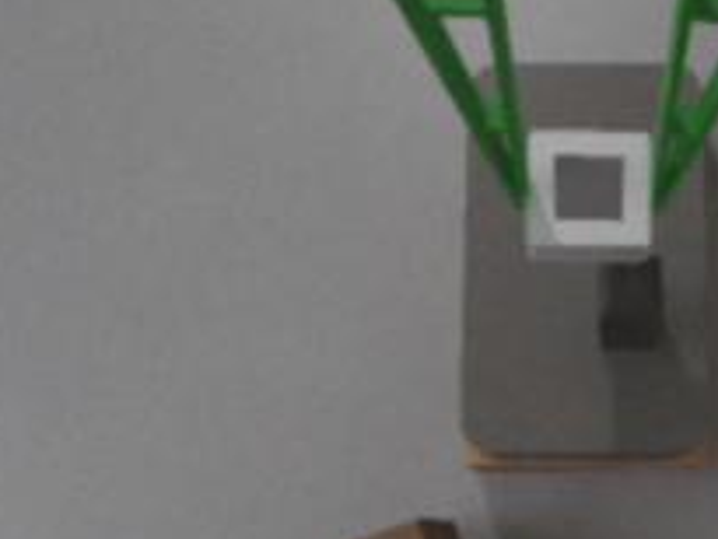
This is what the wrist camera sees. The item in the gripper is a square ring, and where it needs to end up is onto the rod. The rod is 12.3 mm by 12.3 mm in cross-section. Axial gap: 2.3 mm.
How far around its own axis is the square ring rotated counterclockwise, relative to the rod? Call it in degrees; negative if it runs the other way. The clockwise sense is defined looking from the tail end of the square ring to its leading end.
-1
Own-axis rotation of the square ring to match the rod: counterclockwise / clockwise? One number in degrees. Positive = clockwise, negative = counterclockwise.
-1
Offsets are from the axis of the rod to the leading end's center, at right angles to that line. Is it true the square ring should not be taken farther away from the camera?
Yes
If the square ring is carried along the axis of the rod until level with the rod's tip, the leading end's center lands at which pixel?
(589,212)
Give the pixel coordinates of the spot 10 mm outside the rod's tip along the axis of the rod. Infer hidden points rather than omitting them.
(631,268)
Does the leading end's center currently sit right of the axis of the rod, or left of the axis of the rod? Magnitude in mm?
left, 8 mm
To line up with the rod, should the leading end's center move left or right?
right
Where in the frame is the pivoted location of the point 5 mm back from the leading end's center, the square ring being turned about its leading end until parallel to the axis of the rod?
(588,198)
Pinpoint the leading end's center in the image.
(589,208)
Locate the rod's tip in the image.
(630,283)
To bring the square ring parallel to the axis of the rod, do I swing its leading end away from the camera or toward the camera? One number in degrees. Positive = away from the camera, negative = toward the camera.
3
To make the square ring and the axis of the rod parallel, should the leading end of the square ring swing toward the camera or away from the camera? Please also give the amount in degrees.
away, 3°
